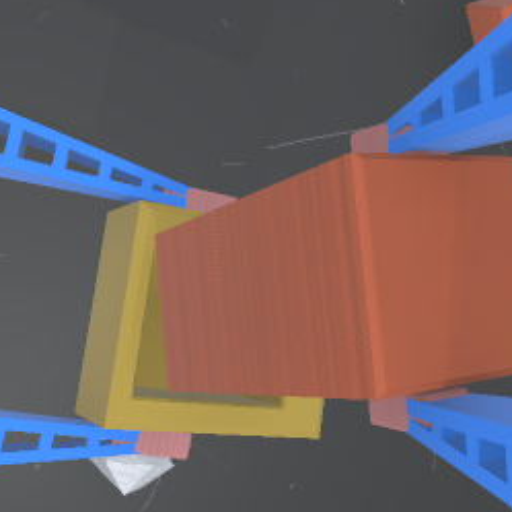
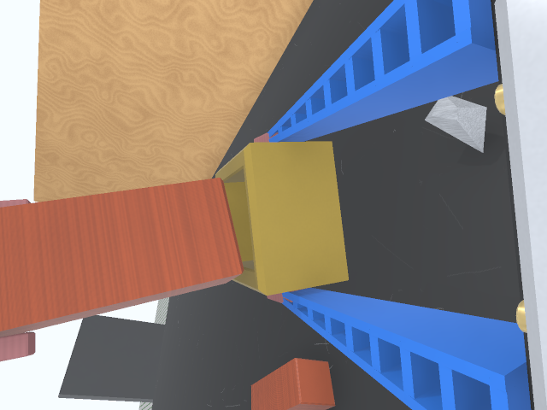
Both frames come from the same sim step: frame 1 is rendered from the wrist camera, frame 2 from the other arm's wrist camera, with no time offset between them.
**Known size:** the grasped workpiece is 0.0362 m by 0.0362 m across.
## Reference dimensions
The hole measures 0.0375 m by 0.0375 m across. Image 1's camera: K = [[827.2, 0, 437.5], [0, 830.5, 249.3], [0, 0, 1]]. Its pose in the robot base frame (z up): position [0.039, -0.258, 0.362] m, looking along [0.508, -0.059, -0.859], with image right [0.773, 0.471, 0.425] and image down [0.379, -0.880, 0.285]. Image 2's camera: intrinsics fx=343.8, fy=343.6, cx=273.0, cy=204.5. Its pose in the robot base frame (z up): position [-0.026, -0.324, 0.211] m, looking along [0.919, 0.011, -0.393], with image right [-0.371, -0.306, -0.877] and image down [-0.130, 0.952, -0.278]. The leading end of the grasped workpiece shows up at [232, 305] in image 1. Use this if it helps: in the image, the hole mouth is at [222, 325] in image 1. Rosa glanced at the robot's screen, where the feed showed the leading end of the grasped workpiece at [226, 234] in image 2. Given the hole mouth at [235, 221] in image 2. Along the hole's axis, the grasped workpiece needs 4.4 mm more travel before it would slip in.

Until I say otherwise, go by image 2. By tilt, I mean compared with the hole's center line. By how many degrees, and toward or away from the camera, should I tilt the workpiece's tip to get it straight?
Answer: 1.6 degrees, away from the camera.
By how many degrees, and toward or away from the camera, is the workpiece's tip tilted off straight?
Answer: 1.6 degrees, toward the camera.
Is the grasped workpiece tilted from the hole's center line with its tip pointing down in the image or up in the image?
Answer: Up
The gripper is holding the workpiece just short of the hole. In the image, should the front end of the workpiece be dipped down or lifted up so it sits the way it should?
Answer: down
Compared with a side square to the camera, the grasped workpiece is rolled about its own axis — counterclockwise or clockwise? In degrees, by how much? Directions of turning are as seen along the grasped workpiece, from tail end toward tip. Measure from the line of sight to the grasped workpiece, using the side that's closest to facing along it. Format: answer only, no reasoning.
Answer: Counterclockwise, 10.8°
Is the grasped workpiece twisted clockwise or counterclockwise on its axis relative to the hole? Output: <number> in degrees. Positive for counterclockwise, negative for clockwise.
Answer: 12.5
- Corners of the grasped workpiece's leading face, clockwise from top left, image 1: [158, 240], [288, 235], [301, 365], [170, 385]
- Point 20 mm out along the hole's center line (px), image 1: [253, 328]
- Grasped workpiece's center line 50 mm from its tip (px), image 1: [333, 288]
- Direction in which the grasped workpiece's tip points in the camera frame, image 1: [-0.59, 0.12, 0.80]
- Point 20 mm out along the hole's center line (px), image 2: [185, 226]
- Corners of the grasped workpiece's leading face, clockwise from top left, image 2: [223, 181], [243, 269], [228, 279], [212, 207]
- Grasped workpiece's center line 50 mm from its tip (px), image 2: [90, 260]
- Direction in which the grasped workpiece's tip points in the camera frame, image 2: [0.93, -0.16, 0.34]
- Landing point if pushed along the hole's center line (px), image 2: [236, 233]
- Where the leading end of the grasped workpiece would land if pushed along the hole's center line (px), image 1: [226, 305]
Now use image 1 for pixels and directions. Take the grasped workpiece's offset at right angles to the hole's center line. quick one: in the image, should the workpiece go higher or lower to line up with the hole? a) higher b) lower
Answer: b
